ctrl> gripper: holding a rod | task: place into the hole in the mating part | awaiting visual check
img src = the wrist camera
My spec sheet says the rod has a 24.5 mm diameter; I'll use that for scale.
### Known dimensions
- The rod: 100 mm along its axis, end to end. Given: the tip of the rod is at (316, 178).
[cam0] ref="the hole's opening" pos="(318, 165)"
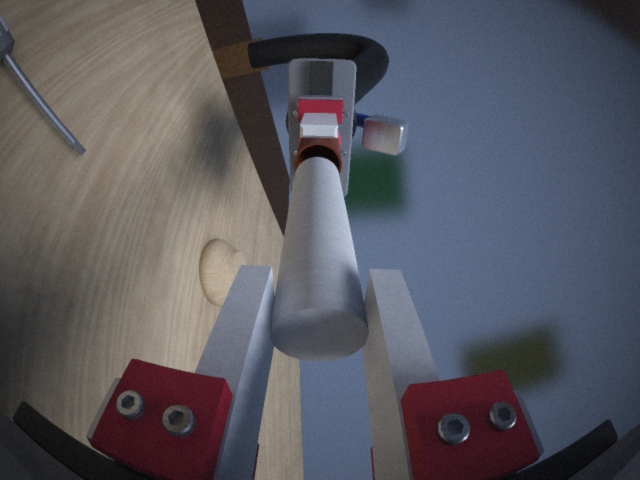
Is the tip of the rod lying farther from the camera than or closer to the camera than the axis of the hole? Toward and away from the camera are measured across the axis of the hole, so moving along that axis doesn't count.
farther

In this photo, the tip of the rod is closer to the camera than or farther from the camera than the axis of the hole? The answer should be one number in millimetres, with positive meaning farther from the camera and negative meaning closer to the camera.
+3.3

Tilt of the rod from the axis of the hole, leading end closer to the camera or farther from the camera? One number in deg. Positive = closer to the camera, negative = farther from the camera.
-3

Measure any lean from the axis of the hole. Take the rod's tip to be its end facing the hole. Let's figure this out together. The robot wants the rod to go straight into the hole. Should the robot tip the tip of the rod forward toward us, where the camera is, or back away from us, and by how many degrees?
Forward toward us, 3 degrees.

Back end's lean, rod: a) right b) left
a

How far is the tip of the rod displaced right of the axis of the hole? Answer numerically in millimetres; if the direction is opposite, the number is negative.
0.0
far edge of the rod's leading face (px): (315, 197)
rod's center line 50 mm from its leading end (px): (317, 227)
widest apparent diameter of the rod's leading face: 44 px
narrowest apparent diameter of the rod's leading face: 40 px
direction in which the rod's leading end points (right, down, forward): [-0.02, -0.58, 0.81]
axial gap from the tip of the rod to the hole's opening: 10.5 mm
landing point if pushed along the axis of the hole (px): (317, 170)
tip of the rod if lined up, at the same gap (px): (317, 172)
